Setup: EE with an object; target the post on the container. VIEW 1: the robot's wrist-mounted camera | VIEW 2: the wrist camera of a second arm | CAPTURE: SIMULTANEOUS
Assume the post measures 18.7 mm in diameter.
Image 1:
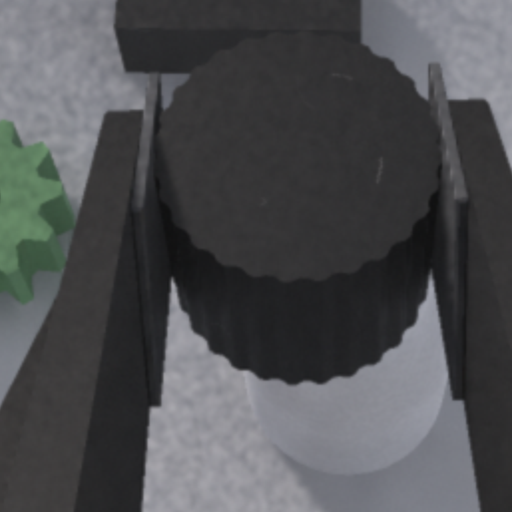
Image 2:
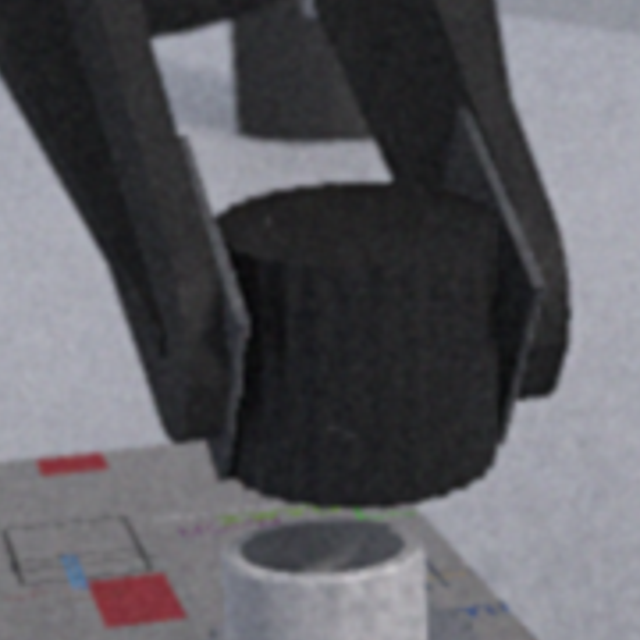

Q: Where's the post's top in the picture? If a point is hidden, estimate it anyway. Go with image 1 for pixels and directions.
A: (348, 246)
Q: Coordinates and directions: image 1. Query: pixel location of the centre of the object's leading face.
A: (300, 263)
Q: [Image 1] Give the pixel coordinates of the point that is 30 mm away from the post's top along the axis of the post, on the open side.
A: (351, 127)
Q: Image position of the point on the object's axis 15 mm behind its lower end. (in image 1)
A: (298, 190)
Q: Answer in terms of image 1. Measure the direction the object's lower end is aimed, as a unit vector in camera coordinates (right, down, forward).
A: [0.07, 0.59, 0.80]
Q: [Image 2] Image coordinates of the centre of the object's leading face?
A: (358, 454)
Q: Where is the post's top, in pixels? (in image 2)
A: (322, 547)
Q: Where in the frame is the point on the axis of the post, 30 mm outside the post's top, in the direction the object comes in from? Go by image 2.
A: (305, 223)
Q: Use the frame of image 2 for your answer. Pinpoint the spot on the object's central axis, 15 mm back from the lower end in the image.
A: (356, 301)
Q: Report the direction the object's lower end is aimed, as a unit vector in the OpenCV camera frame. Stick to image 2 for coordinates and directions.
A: [0.02, 0.90, 0.44]
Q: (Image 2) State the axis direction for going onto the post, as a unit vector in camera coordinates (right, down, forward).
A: [0.05, 0.94, 0.34]
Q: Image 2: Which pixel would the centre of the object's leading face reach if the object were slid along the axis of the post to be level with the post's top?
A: (361, 527)
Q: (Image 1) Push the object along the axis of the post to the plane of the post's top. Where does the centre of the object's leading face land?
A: (301, 286)
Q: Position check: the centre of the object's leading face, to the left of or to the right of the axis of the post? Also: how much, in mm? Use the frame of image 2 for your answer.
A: 3.8 mm right
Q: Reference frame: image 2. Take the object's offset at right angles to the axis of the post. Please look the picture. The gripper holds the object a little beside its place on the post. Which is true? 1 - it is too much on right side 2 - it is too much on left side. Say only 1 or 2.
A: 1
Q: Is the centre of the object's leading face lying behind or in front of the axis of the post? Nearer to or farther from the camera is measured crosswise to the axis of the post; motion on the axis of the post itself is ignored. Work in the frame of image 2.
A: behind
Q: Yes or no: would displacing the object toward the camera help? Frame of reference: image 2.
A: Yes
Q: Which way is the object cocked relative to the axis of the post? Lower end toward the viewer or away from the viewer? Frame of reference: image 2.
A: away
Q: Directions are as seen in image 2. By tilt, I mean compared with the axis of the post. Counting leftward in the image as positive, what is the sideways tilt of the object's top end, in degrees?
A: -2°
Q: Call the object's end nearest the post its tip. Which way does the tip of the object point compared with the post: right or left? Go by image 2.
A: Left
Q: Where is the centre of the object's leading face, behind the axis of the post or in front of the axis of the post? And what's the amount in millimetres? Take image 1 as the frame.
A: 4.5 mm in front
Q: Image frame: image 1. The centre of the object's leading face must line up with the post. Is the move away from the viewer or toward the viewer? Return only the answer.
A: away
